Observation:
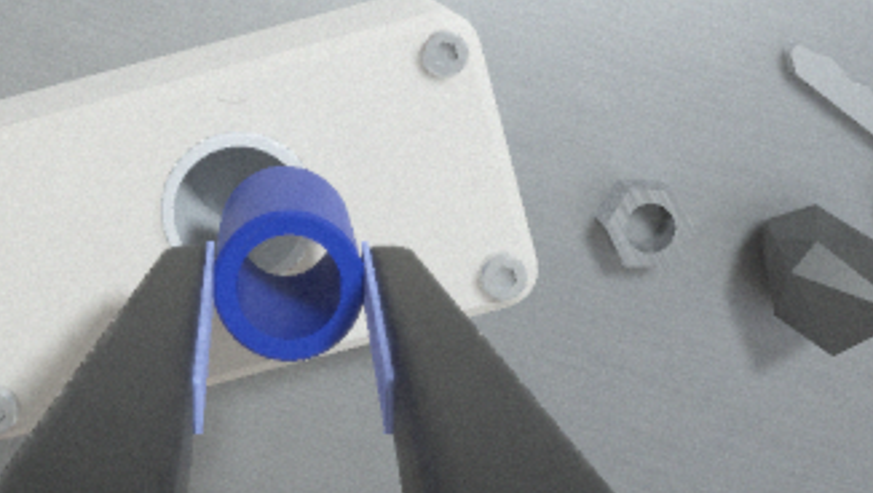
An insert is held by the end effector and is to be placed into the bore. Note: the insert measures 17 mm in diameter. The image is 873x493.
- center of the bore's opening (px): (239, 211)
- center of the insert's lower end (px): (285, 230)
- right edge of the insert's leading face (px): (350, 231)
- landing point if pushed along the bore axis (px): (284, 211)
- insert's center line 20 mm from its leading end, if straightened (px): (288, 283)
